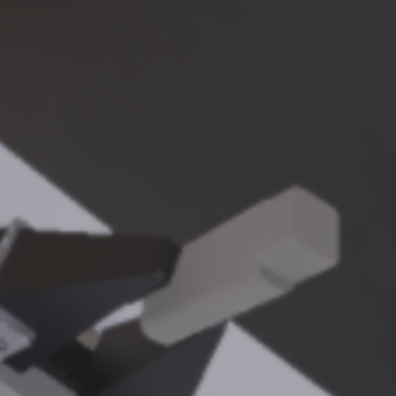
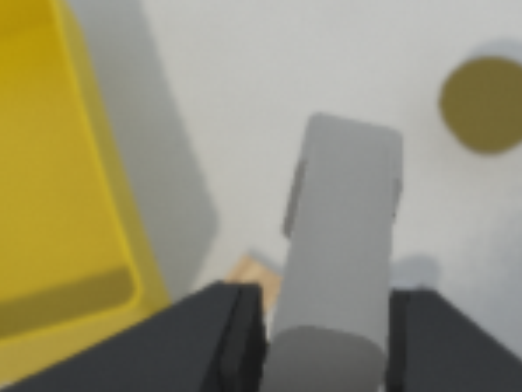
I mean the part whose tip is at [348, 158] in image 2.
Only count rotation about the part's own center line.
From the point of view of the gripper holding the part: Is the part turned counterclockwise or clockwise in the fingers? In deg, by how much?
13 degrees clockwise
